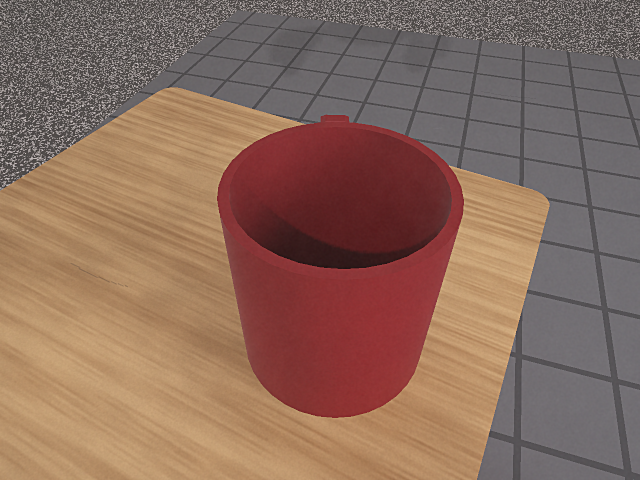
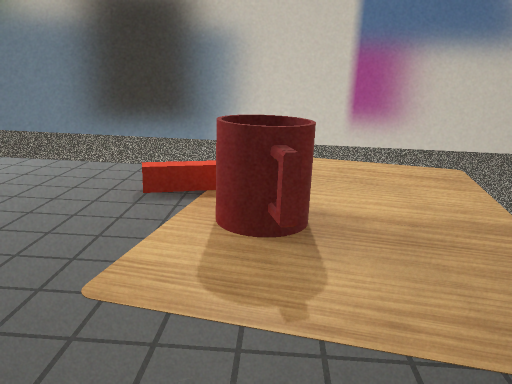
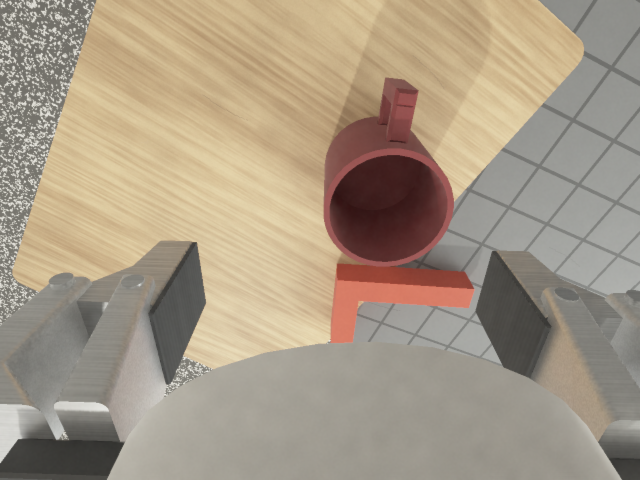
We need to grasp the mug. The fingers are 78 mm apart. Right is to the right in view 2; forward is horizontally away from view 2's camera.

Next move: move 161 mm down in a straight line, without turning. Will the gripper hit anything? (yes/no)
yes
